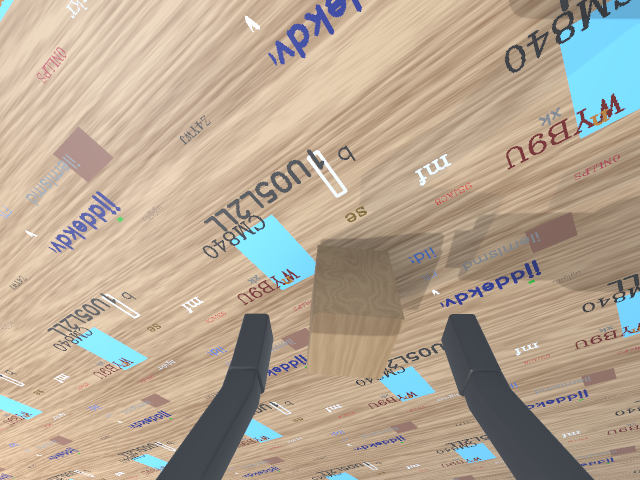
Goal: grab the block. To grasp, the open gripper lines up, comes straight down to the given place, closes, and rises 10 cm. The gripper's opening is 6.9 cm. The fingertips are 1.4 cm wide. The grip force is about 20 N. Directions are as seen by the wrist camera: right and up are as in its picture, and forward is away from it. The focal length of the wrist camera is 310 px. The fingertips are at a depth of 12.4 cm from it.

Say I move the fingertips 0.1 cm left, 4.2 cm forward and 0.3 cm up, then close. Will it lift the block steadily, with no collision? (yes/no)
yes
